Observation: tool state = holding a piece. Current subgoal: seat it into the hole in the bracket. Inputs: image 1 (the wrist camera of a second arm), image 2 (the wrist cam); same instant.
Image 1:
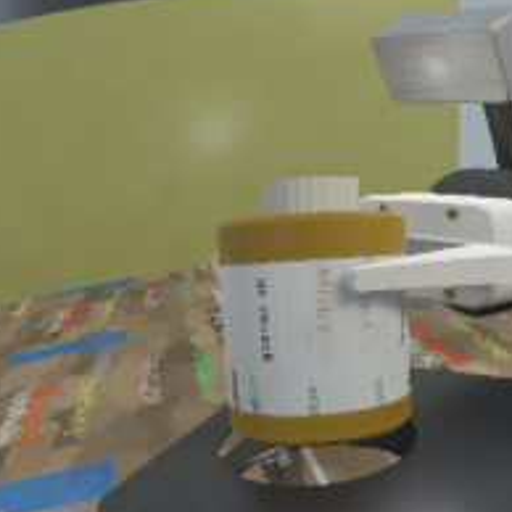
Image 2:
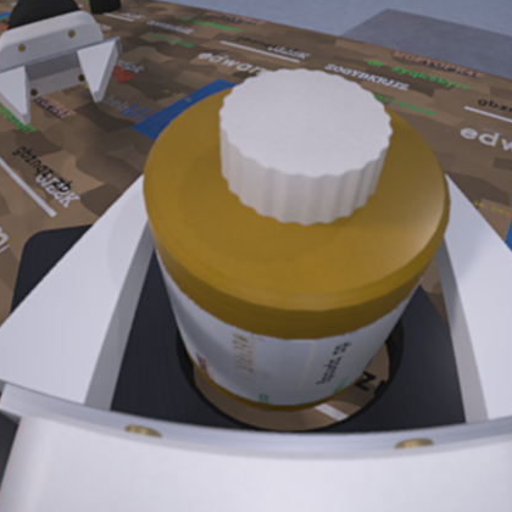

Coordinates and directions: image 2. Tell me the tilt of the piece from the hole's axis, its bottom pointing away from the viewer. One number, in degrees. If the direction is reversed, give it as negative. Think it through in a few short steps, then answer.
If it were straight, the piece would be seen about 33° from end-on
It's seen about 26° from end-on
Its top leans 33 - 26 = 7° toward the viewer, so its bottom points away from the viewer
Answer: 7
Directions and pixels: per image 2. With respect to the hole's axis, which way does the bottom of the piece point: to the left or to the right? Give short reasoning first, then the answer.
Bottom at (280, 321)
50 mm back along its center line: (292, 229)
If it were straight, that would be at (273, 209)
The difference has a component of 17.4 px to the right
At about 4.18 px/mm, that's 17.4 / 4.18 = 4.2 mm
Its top leans asin(4.2 / 50) = 5° that way, so its bottom points to the left
Answer: left
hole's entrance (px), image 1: (317, 434)
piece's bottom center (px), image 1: (321, 422)
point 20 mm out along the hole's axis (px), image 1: (312, 382)
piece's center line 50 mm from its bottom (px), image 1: (313, 280)
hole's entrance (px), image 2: (289, 329)
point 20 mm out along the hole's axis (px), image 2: (288, 295)
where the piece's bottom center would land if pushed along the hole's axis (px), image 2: (281, 329)
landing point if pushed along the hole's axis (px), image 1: (322, 436)
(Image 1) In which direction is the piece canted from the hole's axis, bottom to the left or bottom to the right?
left
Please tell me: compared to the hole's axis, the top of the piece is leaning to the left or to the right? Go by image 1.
right
